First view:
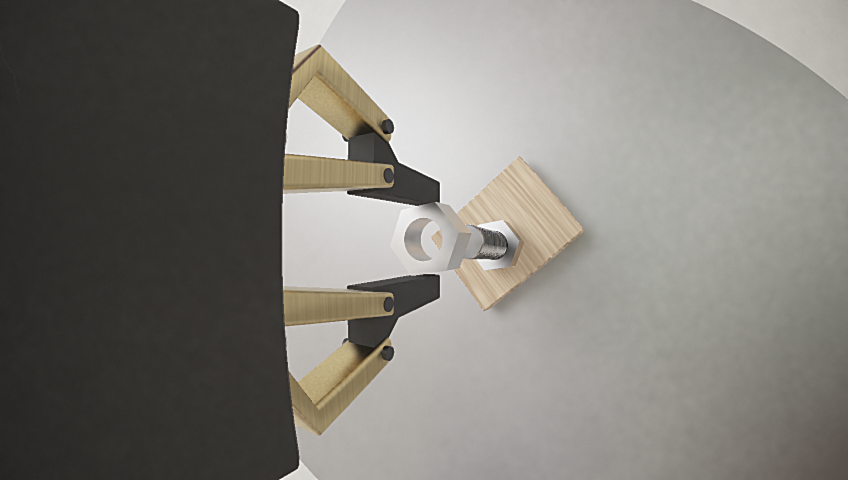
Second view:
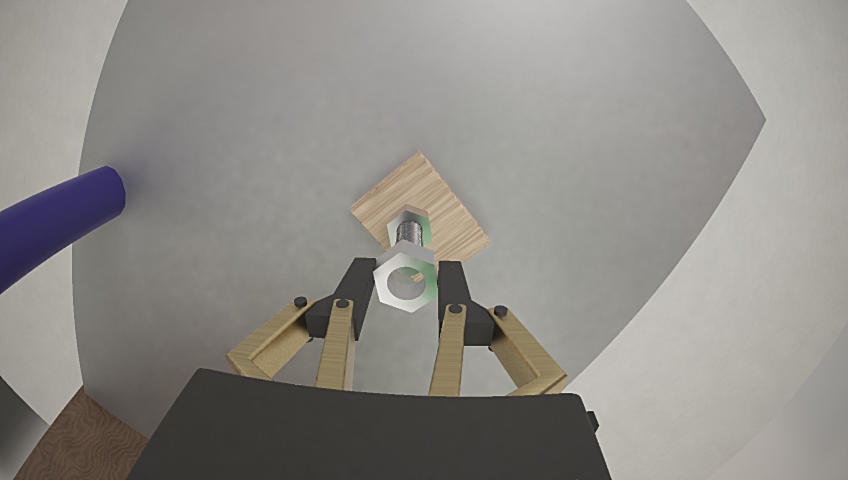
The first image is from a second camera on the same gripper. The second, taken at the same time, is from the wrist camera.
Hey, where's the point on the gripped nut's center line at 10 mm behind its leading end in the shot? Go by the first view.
(427, 239)
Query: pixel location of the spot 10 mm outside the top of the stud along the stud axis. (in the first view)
(458, 240)
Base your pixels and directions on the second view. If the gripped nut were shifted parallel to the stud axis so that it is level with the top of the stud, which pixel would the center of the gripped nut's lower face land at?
(408, 252)
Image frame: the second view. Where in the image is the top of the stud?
(408, 263)
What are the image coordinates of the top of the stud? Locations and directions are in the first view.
(466, 241)
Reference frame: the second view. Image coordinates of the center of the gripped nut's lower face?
(408, 268)
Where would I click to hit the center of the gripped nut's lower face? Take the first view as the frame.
(438, 239)
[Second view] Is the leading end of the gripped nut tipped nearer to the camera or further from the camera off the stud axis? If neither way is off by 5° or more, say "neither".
neither
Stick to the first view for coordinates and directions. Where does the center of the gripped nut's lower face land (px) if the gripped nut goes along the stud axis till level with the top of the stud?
(454, 241)
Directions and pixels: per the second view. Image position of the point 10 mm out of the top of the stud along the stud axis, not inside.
(408, 272)
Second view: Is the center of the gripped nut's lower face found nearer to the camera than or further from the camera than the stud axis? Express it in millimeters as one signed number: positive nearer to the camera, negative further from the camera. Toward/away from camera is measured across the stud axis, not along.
6
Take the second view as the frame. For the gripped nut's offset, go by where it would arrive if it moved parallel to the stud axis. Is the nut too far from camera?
No
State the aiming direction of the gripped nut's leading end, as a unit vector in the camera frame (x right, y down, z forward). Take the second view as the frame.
[0.03, -0.39, 0.92]
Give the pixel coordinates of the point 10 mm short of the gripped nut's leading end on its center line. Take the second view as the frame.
(406, 279)
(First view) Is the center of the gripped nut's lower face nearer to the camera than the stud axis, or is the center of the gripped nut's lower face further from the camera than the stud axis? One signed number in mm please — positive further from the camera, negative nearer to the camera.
6
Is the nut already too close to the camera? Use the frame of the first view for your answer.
No
